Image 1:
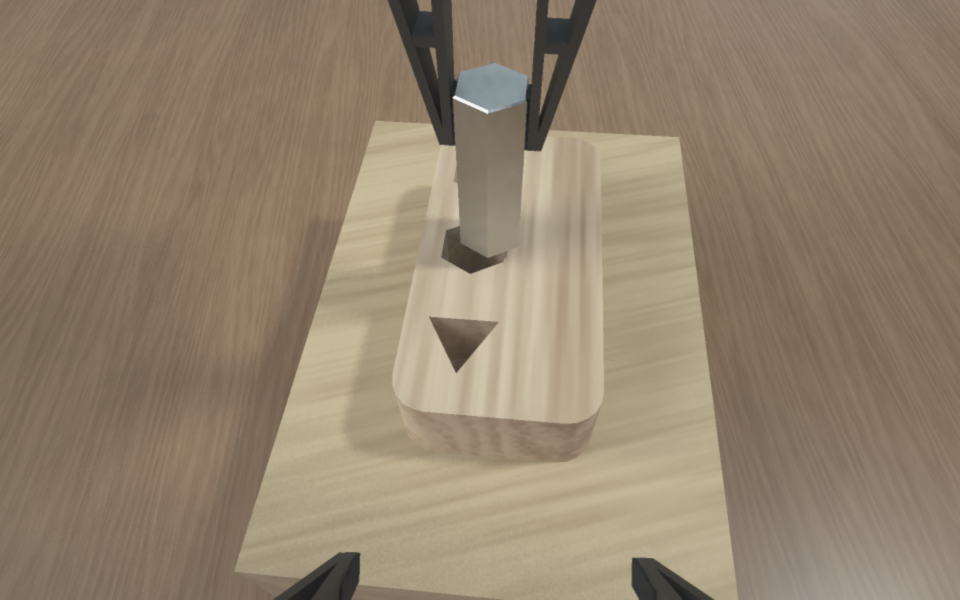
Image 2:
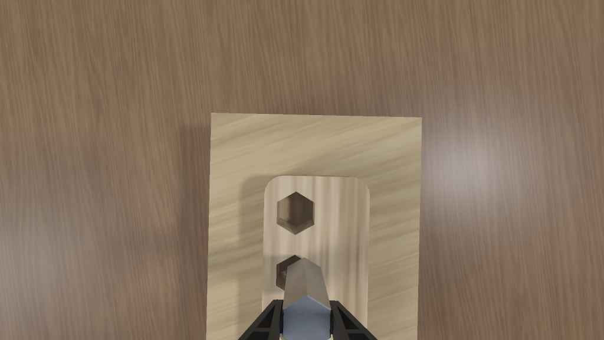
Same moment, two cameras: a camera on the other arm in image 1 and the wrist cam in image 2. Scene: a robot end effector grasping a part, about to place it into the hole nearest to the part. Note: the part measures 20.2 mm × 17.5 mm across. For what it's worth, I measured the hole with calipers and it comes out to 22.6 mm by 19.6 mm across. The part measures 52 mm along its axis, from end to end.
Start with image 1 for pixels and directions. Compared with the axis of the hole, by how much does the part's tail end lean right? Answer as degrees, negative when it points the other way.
1

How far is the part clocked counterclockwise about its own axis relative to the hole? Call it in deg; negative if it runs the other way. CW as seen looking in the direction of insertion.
0

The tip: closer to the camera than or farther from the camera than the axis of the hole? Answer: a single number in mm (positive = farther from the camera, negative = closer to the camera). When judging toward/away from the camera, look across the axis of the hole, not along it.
0.7

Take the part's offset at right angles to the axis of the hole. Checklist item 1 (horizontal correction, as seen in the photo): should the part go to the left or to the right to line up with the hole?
Left

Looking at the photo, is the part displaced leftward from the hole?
No
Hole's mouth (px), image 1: (474, 245)
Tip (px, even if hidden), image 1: (490, 233)
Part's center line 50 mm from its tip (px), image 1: (491, 93)
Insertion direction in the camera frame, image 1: [0.01, 0.58, 0.82]
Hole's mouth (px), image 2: (294, 275)
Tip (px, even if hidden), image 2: (303, 276)
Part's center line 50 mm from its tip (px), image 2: (306, 320)
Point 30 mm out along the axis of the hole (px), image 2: (292, 298)
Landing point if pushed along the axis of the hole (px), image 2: (303, 273)
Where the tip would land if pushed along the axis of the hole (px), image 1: (490, 243)
